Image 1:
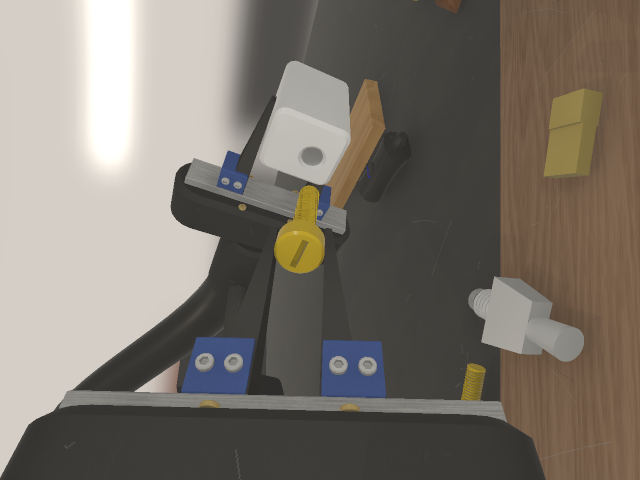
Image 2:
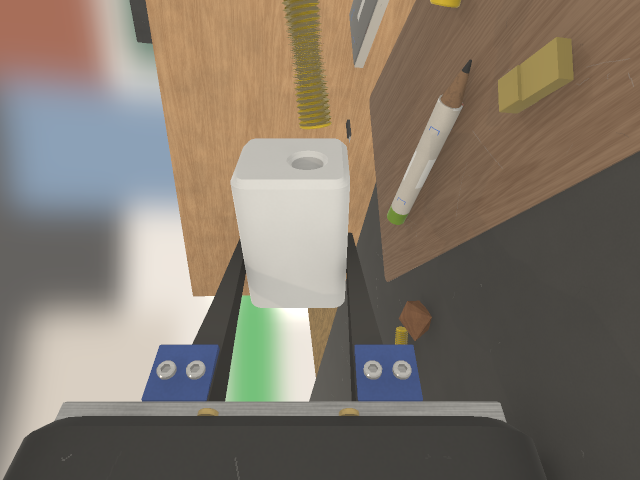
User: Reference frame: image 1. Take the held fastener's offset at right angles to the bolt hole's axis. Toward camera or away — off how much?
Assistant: 10.3 mm away from the camera.

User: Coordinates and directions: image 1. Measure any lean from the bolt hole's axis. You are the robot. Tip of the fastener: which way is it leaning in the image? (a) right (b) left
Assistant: a

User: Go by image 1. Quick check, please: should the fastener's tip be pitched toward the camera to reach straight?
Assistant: Yes
